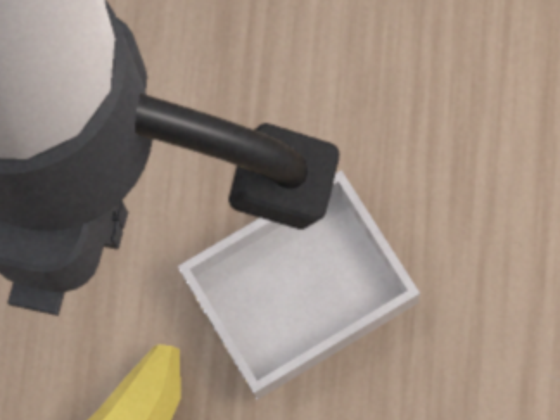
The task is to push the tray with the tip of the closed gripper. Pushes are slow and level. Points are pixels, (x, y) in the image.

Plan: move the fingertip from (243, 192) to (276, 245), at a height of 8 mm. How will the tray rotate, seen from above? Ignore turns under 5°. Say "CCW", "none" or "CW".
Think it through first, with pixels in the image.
In the image, it goes mostly down.
The center of mass is at (299, 286).
The push's line passes through the center of mass.
Pushing down, through the center of mass, slides it with almost no turn.
Answer: none
